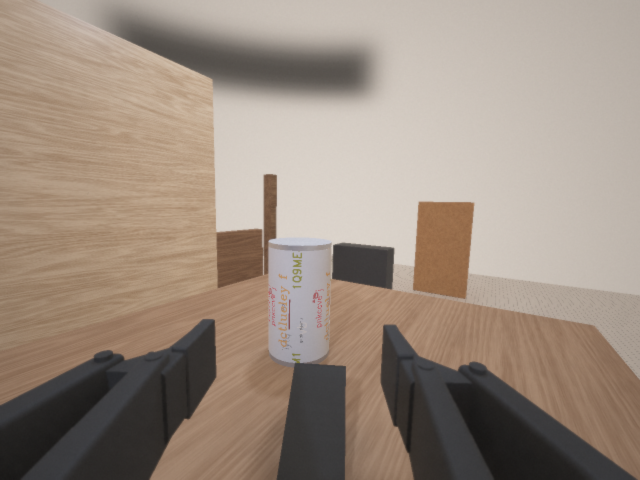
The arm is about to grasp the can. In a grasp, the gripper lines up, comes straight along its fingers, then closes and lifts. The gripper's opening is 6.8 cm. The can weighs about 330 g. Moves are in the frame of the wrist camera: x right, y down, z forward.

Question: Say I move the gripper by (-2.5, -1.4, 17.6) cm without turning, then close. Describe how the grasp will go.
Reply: A finger hits the can on the way in.

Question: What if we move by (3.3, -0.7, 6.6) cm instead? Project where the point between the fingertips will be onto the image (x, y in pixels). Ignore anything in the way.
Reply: (357, 299)

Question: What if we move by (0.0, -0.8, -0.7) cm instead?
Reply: (296, 339)

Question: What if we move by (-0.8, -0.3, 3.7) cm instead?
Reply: (288, 319)

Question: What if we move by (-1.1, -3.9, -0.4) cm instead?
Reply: (270, 256)

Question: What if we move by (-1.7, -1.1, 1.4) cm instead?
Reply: (263, 315)

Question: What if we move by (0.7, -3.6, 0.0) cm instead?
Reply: (315, 264)

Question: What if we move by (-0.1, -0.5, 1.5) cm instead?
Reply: (299, 327)

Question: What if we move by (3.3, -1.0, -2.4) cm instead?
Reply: (393, 348)
